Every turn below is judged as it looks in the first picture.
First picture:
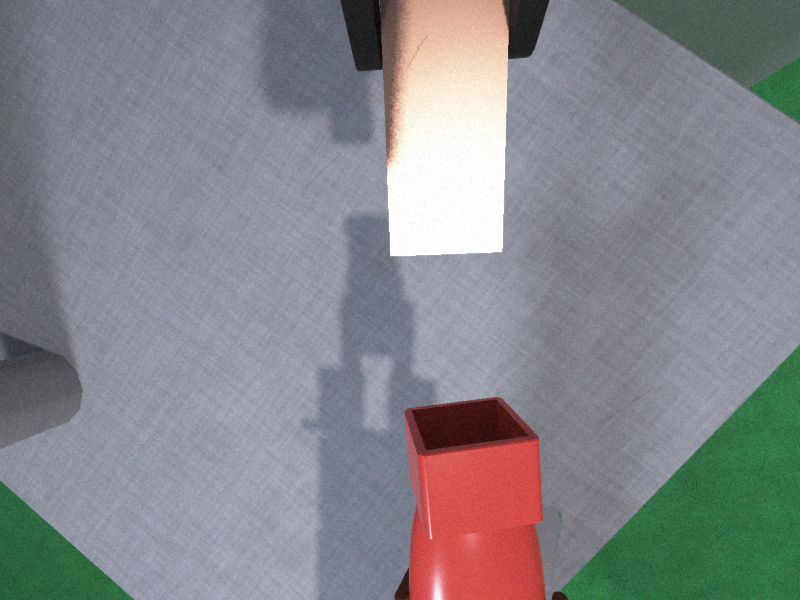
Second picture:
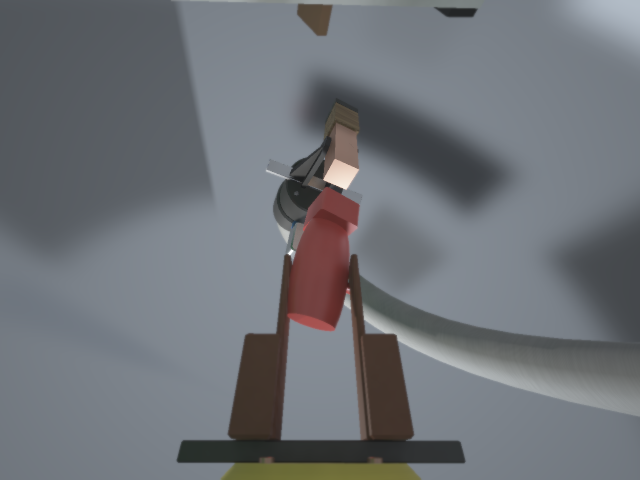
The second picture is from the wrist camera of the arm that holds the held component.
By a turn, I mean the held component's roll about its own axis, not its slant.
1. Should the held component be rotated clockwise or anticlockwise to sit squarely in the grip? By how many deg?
clockwise, 29°
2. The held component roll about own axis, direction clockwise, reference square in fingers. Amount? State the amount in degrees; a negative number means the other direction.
-29
